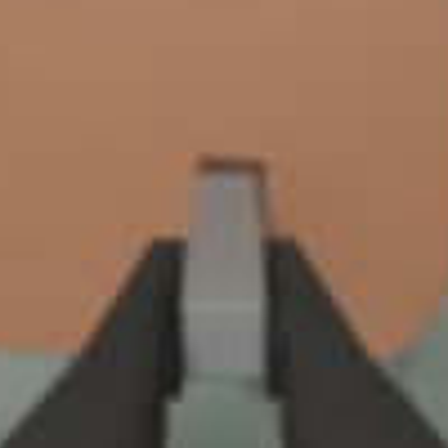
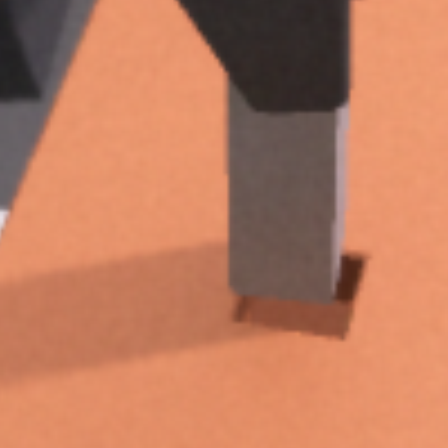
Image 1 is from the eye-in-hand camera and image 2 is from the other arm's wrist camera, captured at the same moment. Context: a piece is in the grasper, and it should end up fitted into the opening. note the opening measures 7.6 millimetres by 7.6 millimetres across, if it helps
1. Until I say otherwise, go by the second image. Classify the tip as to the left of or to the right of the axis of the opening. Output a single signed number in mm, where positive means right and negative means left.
-0.8
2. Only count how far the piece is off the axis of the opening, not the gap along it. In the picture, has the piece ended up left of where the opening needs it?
Yes
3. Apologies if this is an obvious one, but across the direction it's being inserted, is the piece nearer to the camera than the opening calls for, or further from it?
further
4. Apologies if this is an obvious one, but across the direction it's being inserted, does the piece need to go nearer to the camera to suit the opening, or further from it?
nearer
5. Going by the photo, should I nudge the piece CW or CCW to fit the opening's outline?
Nudge it 5.0° CW.
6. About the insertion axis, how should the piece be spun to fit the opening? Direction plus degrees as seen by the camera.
CW 5.0°
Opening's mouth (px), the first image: (229, 192)
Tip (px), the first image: (223, 203)
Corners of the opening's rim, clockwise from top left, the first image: (199, 157), (265, 163), (259, 226), (193, 220)
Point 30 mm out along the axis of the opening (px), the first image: (231, 297)
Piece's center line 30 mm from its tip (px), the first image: (224, 312)
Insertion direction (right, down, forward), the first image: [0.00, -0.21, 0.98]
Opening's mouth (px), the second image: (299, 286)
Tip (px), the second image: (288, 264)
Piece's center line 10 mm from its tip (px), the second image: (288, 164)
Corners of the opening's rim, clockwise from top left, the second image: (259, 238), (364, 256), (341, 337), (233, 317)
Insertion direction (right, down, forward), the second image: [0.04, 0.70, 0.71]
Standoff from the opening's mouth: 1.4 mm
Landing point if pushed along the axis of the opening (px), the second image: (288, 278)
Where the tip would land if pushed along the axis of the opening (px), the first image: (223, 199)
